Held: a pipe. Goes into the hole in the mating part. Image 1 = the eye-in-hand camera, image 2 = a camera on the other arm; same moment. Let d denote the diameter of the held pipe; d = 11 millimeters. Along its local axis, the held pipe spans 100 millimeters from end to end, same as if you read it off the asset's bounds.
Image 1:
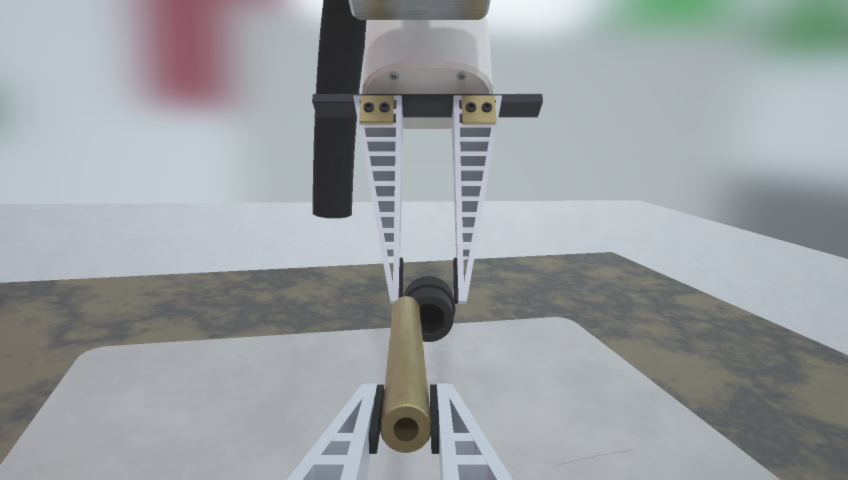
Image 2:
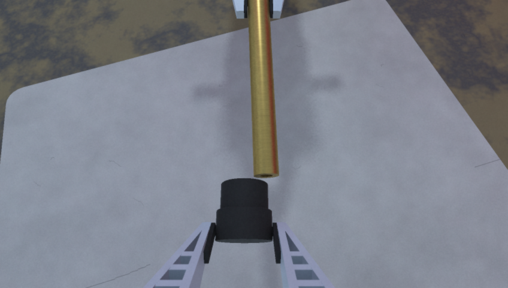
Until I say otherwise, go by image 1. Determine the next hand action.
Tilt the pipe's tail end 5.4 degrees farther from the camera, pivoting on its leading end. Shift the pipe 9.6 mm right and 5.0 mm farther from the camera. Then guide it straight in.
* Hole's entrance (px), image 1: [429, 319]
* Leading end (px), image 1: [406, 309]
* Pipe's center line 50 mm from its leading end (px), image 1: [406, 350]
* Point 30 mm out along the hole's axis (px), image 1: [430, 349]
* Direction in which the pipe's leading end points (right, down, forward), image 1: [-0.03, -0.12, 0.99]
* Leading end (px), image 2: [266, 175]
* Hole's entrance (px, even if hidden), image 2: [244, 184]
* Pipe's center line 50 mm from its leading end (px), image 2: [261, 71]
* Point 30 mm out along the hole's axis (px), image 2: [245, 122]
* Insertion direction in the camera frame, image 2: [0.00, 0.93, -0.37]
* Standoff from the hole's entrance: 2.3 mm
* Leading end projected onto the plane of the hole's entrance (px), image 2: [266, 181]
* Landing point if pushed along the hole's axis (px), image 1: [406, 307]

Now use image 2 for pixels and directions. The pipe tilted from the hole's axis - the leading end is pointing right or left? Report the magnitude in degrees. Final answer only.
Right, 1.9 degrees

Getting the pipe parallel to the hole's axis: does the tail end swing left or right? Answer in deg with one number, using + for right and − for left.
1.9
